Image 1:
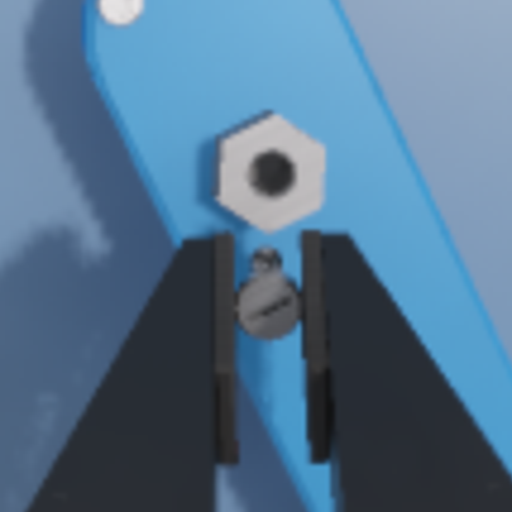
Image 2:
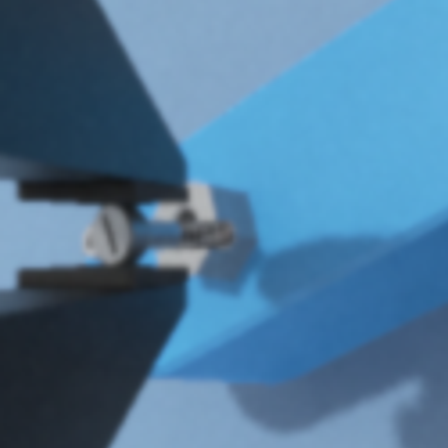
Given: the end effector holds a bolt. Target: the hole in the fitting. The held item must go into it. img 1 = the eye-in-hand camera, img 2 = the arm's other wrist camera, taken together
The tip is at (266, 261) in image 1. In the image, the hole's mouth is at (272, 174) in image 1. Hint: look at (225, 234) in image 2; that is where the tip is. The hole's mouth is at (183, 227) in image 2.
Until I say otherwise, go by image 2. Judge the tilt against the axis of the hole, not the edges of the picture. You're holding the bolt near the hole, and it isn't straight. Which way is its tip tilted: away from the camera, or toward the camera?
away
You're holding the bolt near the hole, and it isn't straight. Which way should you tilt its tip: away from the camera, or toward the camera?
toward
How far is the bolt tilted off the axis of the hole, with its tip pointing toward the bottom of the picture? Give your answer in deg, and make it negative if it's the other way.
-6
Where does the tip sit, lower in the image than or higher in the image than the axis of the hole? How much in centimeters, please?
0.00 cm
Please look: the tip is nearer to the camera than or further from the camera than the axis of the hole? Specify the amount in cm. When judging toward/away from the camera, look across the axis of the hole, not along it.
nearer, 0.79 cm
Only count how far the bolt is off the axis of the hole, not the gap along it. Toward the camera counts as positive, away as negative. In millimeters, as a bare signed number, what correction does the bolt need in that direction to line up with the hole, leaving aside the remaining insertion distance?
-7.9
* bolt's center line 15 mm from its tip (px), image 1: (268, 304)
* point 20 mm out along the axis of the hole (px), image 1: (305, 203)
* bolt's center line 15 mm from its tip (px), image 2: (119, 234)
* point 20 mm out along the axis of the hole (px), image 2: (32, 201)
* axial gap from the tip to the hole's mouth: 0.13 cm
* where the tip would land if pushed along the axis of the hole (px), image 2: (234, 236)
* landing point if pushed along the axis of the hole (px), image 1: (264, 258)
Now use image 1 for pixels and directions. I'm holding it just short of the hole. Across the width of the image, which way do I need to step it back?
To the right.
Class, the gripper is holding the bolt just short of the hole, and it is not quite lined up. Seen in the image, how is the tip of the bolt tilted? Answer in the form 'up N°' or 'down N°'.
up 4°
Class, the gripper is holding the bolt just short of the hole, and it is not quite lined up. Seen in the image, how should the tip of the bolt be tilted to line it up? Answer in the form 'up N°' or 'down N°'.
down 4°
